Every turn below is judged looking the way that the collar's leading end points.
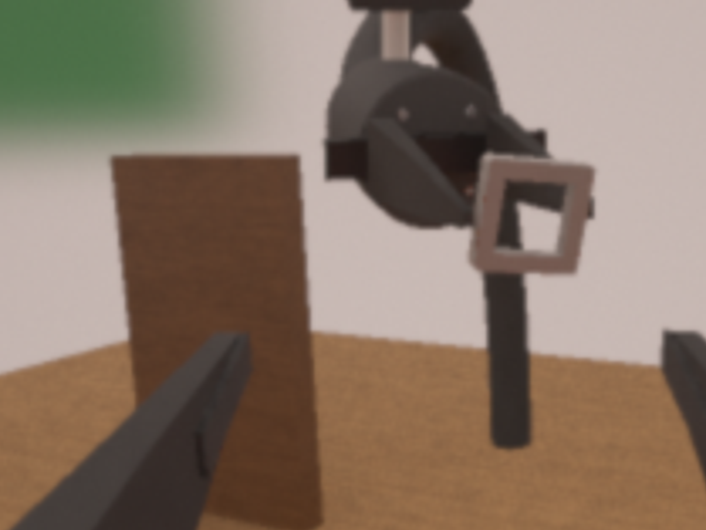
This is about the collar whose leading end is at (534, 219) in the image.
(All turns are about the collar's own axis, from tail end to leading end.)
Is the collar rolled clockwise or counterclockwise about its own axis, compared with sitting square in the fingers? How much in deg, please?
7 deg counterclockwise
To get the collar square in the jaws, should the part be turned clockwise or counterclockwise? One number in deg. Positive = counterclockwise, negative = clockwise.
-7
